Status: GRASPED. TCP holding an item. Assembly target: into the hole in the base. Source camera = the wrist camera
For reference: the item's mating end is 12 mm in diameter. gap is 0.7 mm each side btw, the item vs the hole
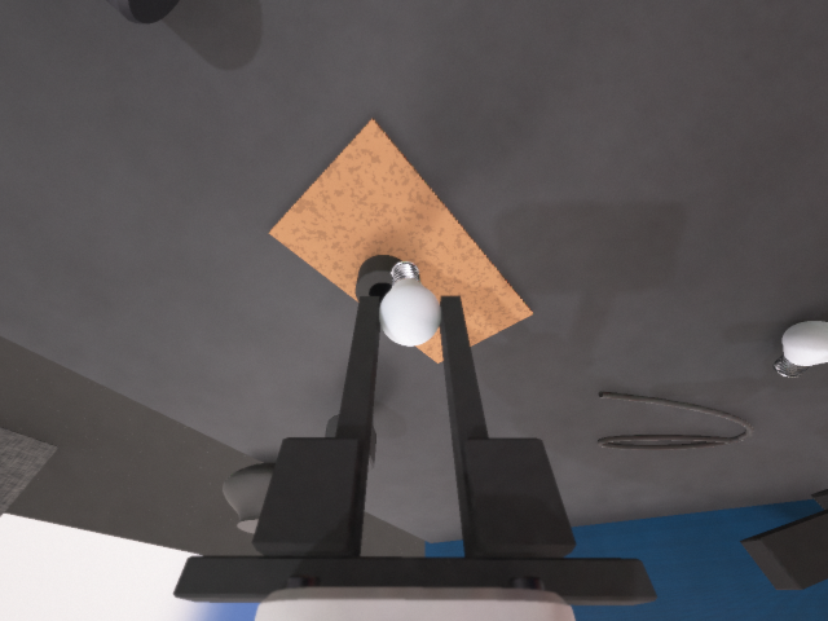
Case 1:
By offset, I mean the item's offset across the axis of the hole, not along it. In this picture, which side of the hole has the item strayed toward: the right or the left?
It has strayed toward the right.
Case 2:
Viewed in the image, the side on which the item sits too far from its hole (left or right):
Right
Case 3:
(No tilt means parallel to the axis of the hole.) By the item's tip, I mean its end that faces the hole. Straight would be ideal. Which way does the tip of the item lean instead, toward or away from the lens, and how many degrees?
Toward the lens, 2.4°
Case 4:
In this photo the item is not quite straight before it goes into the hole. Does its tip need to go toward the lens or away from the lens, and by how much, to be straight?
Away from the lens, 2.4°
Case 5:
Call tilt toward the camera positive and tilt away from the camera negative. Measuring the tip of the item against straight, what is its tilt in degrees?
+2.4°
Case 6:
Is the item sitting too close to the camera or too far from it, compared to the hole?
Too close
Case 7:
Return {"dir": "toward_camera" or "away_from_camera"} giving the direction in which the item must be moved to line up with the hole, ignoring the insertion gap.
{"dir": "away_from_camera"}
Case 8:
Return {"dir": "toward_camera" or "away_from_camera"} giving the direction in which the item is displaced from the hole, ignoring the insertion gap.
{"dir": "toward_camera"}
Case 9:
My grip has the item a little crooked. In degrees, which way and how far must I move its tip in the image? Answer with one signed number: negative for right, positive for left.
-4.4°
